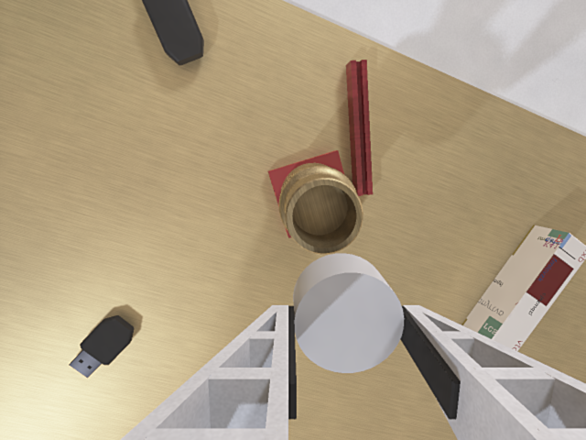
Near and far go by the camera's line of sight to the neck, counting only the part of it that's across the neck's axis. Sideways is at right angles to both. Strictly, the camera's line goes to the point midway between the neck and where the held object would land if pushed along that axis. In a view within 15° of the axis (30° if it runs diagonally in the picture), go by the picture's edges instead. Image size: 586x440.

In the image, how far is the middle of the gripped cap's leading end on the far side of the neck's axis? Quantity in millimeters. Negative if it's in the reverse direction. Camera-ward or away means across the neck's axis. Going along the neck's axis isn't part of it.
27
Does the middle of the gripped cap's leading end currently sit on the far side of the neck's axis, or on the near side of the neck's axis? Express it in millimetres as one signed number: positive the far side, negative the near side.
27
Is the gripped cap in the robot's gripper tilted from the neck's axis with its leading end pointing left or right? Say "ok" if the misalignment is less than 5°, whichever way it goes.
ok
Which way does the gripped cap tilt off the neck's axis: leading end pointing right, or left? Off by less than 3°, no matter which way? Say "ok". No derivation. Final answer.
ok
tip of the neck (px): [324, 217]
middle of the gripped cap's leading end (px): [339, 297]
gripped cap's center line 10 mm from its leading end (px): [344, 311]
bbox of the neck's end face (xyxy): [287, 179, 361, 253]
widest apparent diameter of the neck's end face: 76 px
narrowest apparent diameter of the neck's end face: 73 px
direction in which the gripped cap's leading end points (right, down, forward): [-0.01, -0.20, 0.98]
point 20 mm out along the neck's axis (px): [331, 231]
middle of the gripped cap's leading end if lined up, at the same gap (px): [326, 221]
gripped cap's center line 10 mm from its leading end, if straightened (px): [344, 311]
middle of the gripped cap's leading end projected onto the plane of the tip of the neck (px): [336, 288]
